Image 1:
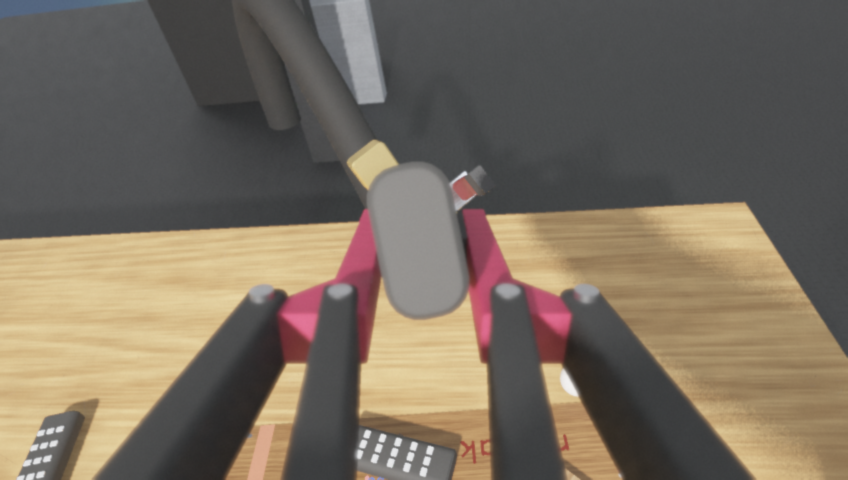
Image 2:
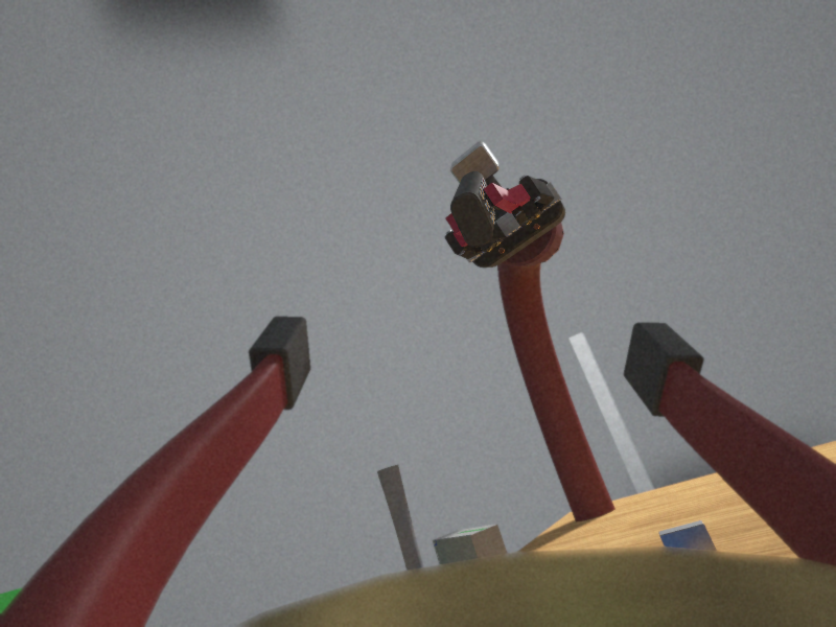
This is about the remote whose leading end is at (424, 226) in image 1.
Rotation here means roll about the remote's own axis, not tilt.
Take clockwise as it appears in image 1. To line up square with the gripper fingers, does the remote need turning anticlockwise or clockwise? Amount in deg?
11° clockwise
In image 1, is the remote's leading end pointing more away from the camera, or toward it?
away
